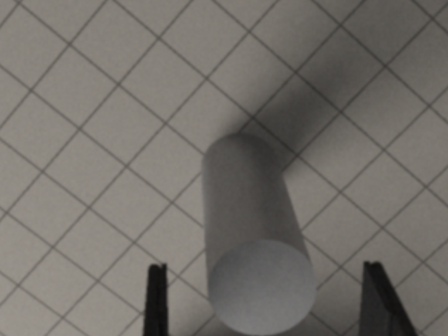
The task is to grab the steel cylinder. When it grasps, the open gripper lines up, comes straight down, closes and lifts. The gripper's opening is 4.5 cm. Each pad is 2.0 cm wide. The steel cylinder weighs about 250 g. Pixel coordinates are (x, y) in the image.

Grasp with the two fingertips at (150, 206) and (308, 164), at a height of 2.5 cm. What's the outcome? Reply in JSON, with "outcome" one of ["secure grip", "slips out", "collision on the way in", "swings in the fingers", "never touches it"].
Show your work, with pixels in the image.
Way in: clear.
The fingers overlap it by 4.5 cm from their tips.
Width at the pads: 2.3 cm
Once gripped, the pads press on it head-on.
Weight: about 250 g
Center of mass: (248, 219), 0.6 cm horizontally from the middle of where it's gripped
The pads can hold that.
Answer: {"outcome": "secure grip"}
